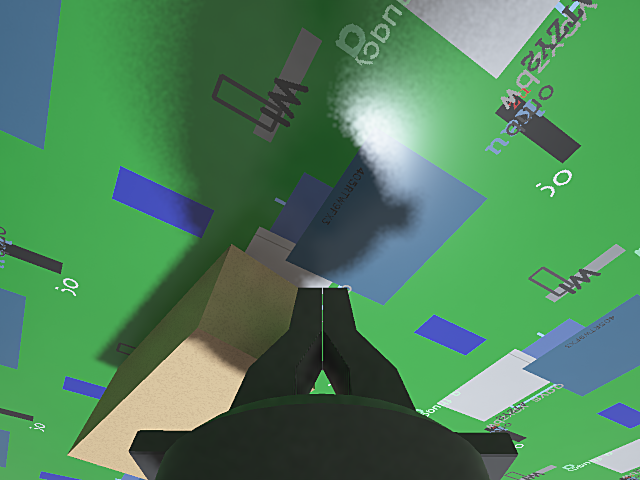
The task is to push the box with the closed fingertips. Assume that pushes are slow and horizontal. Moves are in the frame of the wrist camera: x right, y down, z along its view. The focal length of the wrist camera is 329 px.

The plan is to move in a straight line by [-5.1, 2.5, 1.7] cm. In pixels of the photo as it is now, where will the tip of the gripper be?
[214, 352]

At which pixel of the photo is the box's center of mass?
[194, 375]

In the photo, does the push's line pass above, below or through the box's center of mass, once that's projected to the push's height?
Above it

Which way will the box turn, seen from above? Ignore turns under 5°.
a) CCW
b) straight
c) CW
a

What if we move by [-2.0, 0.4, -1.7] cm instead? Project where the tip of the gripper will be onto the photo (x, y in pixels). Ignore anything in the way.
[268, 327]

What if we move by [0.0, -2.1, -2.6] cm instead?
[322, 261]

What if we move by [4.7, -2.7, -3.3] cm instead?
[471, 244]

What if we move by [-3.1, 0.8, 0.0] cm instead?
[248, 327]

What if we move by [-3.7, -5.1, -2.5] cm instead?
[214, 176]

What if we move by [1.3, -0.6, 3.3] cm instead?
[347, 282]

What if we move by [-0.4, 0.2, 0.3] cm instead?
[314, 311]
